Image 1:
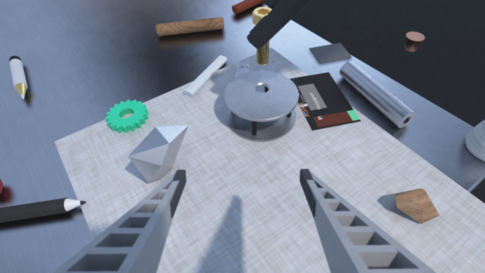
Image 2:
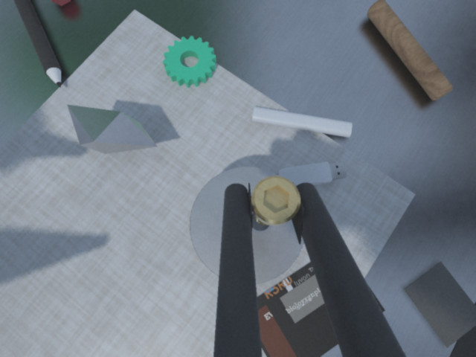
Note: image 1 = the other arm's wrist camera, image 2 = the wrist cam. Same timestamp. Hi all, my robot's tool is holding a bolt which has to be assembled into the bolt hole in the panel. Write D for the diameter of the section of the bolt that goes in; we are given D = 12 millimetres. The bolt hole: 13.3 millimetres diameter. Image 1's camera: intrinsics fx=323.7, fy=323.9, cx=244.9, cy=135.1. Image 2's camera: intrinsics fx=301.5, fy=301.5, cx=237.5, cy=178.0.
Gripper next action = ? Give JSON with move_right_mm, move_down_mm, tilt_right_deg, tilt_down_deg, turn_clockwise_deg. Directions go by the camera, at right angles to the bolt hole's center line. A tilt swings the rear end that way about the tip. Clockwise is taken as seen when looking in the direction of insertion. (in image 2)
{"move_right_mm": -0.2, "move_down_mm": 0.0, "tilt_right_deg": 0, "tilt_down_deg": 0, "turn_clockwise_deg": 0}
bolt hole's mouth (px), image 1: (262,87)
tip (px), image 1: (262,61)
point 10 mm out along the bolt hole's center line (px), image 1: (262,80)
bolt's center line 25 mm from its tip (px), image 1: (262,38)
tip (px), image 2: (265,214)
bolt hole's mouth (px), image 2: (260,220)
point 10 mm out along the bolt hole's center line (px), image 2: (261,218)
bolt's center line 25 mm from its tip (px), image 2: (269,208)
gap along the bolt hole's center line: 31.8 mm
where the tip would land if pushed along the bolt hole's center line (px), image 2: (260,220)
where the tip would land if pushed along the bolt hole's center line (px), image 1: (262,87)

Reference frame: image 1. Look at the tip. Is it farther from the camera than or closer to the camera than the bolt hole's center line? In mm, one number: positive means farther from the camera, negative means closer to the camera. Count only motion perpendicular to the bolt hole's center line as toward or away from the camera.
0.2

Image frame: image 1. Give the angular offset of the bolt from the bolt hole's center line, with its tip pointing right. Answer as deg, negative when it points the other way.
0
